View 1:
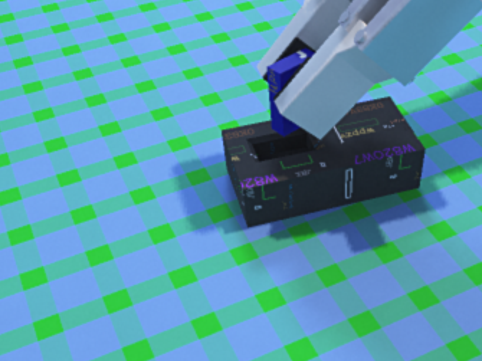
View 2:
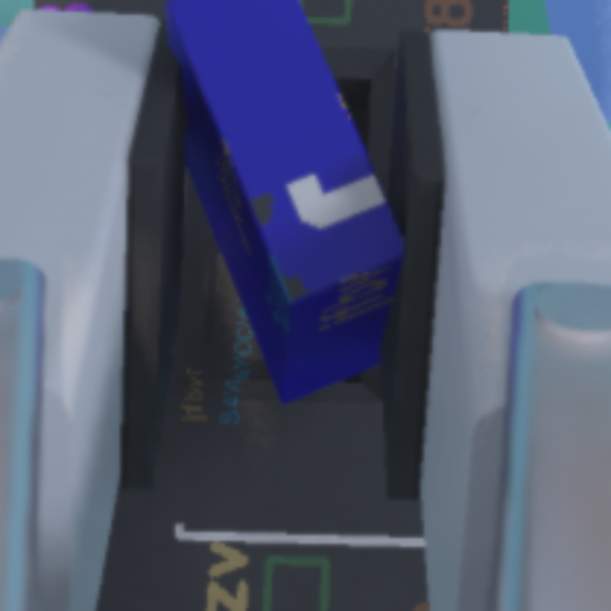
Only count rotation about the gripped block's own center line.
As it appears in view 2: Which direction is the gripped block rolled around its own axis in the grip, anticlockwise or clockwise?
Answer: Anticlockwise
